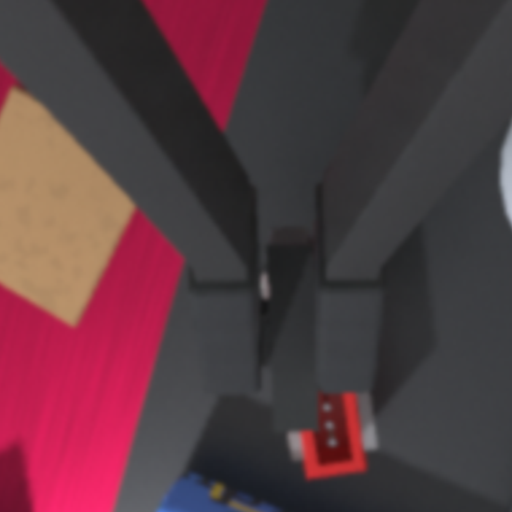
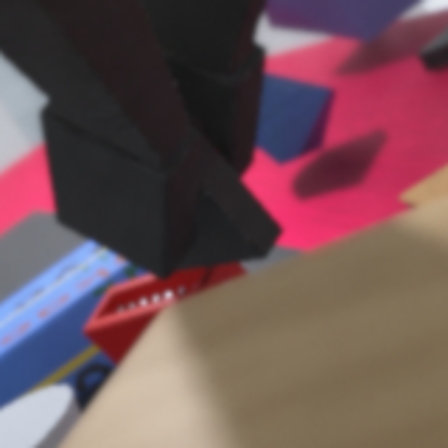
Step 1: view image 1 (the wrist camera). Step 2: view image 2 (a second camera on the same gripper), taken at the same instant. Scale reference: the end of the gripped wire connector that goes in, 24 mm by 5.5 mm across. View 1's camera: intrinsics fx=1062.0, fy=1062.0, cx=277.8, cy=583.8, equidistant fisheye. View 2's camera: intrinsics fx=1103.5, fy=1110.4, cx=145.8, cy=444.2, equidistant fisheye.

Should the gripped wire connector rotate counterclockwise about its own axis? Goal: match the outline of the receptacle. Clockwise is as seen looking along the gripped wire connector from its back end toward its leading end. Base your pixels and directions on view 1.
yes
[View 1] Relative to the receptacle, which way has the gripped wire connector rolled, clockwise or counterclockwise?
clockwise
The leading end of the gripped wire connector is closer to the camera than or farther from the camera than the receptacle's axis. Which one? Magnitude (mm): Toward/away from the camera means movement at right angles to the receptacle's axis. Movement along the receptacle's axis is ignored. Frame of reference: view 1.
14.6 mm closer
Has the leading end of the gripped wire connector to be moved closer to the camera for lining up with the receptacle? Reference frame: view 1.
no
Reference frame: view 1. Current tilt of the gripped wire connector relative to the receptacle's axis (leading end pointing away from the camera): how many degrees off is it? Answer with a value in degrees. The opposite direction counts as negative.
+2
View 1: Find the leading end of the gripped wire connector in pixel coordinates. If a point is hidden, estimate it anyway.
(292, 305)
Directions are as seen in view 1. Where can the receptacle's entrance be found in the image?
(324, 393)
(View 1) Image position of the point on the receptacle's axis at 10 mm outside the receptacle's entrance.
(327, 417)
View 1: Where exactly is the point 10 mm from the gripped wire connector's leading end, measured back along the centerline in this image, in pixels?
(292, 322)
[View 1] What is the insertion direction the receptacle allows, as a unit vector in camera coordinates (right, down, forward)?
[-0.01, -0.51, 0.86]
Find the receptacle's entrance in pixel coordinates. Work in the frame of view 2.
(148, 291)
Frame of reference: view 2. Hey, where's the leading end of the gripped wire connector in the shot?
(219, 253)
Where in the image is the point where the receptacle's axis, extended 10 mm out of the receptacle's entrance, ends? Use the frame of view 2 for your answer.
(101, 245)
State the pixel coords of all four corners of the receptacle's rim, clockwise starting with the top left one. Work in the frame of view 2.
(111, 293), (210, 260), (192, 290), (93, 320)
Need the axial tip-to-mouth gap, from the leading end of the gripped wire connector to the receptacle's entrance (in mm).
0.7
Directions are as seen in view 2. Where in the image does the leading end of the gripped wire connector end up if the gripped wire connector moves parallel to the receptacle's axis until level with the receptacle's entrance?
(222, 256)
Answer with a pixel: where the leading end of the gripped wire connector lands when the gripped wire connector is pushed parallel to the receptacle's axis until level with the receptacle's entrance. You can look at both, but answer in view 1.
(291, 304)
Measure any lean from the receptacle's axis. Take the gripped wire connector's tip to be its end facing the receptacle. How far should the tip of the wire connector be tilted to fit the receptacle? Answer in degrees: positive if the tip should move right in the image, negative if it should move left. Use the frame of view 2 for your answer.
+2°
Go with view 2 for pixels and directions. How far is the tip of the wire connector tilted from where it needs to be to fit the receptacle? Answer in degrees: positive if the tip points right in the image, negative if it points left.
-2°
